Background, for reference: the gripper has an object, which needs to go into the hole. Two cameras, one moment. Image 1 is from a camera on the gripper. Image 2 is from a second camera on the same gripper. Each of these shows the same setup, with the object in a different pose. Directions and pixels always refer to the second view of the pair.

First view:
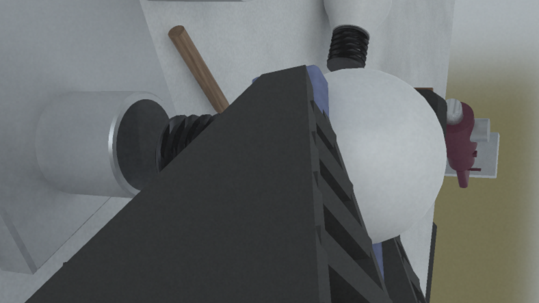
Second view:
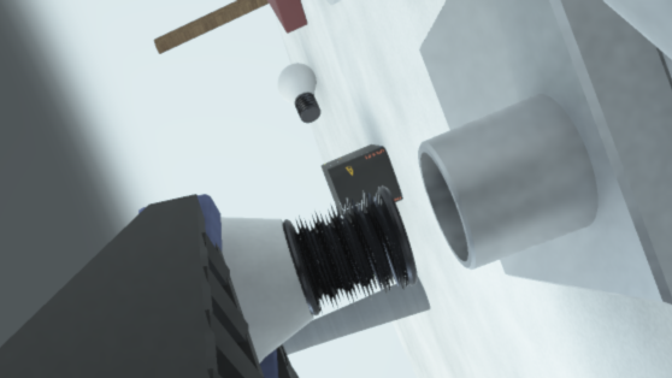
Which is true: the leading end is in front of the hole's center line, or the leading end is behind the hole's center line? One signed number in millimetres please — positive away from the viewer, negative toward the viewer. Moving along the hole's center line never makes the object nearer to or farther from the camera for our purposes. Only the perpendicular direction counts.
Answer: -1
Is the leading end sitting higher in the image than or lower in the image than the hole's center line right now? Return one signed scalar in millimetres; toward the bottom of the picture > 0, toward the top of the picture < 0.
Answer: 1
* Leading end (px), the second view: (401, 234)
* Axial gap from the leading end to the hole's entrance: 6 mm

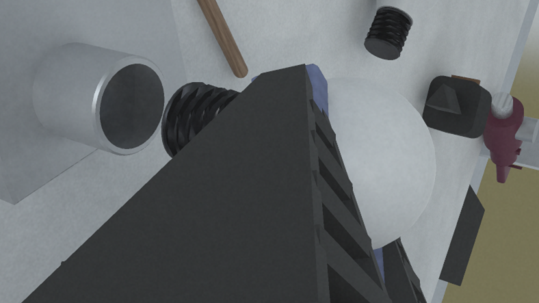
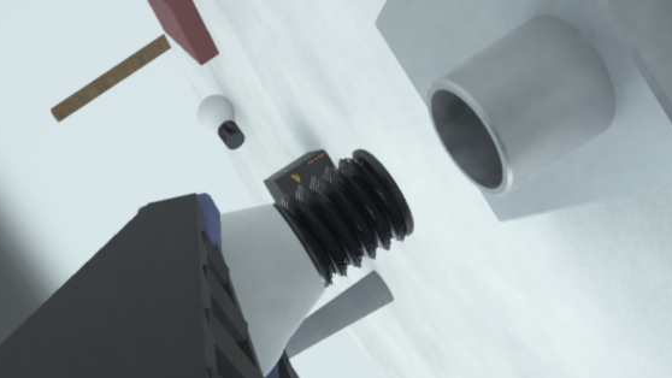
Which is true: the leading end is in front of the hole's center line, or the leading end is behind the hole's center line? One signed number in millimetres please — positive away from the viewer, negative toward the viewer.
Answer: 0
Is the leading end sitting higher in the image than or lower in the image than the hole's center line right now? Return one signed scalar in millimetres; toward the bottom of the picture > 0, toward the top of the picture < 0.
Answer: 0
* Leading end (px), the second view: (386, 190)
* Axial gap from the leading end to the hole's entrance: 12 mm

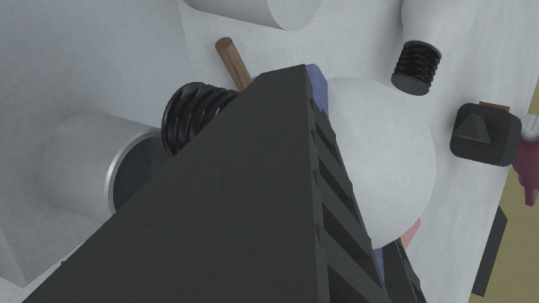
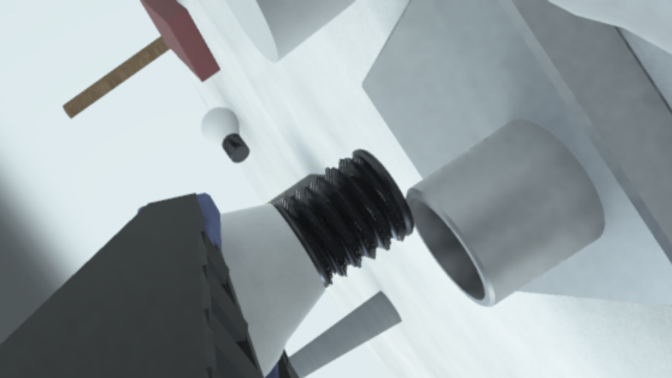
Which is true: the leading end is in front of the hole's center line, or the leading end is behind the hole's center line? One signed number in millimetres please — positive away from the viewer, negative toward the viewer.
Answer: 5
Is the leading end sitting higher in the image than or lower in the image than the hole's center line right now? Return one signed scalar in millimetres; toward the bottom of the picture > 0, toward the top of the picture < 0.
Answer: -11
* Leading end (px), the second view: (386, 190)
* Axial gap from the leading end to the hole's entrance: 1 mm

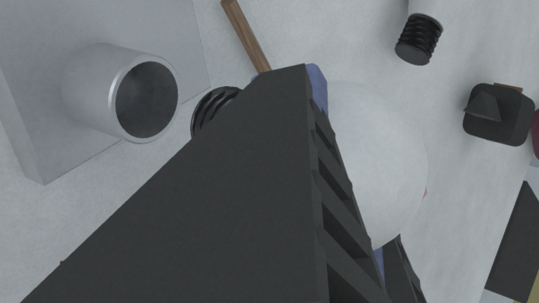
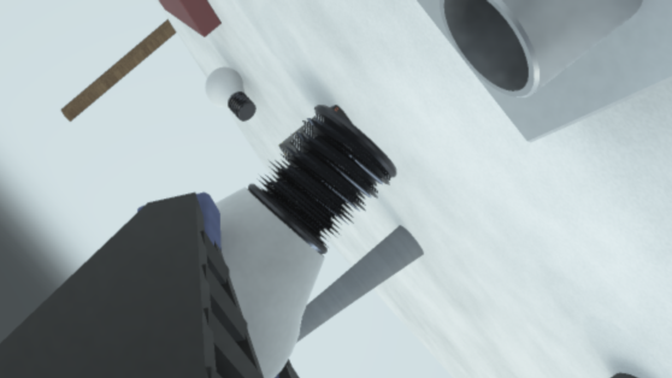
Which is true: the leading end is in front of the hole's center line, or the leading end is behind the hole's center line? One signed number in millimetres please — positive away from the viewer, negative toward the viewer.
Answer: 0
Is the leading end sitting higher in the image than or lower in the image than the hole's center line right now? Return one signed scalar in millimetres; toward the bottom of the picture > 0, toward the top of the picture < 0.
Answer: 0
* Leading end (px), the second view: (358, 138)
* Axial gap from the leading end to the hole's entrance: 19 mm
